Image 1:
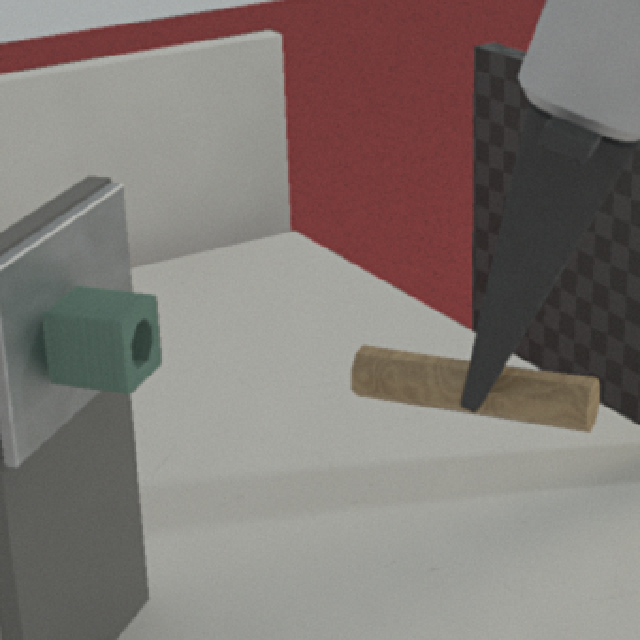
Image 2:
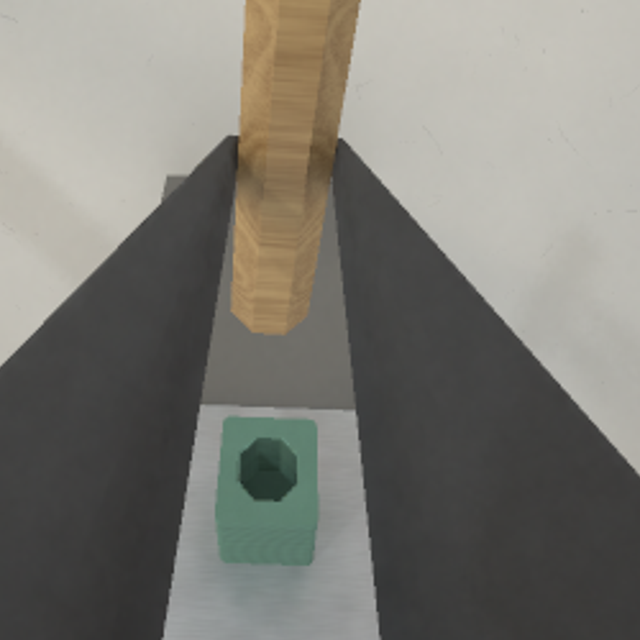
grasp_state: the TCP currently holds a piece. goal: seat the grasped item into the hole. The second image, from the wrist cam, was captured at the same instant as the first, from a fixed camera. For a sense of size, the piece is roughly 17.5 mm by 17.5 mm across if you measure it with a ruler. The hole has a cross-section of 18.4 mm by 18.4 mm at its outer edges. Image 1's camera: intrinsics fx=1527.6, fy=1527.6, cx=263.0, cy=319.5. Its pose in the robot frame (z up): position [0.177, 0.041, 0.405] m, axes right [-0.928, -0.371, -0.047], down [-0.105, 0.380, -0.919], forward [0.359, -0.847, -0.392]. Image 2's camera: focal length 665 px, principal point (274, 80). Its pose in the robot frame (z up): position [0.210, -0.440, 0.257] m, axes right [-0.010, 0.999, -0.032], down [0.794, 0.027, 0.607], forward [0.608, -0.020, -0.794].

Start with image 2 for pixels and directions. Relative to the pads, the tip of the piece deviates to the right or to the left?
Left

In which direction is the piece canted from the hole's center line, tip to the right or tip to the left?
Left

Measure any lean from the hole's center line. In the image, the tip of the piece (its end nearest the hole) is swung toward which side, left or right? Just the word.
left
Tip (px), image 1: (359, 370)
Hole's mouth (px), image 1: (142, 344)
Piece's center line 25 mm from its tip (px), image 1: (424, 380)
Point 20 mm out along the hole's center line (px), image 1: (189, 349)
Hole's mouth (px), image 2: (268, 467)
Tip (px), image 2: (269, 299)
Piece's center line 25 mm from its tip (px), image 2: (277, 229)
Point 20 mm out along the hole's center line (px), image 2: (268, 437)
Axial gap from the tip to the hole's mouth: 89.0 mm
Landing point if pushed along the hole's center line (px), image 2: (268, 467)
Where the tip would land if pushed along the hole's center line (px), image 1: (142, 344)

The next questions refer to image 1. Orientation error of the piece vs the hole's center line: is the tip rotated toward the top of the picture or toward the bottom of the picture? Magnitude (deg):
1° up
